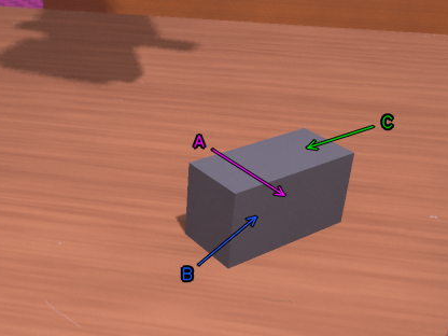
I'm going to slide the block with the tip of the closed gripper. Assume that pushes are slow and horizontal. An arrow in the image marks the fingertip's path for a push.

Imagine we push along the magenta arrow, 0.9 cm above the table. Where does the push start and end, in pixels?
From (212, 149) to (284, 195)

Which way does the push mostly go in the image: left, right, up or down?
right

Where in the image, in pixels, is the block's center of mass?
(268, 193)

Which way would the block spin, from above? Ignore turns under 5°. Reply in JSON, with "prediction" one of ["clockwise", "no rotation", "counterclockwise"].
{"prediction": "clockwise"}
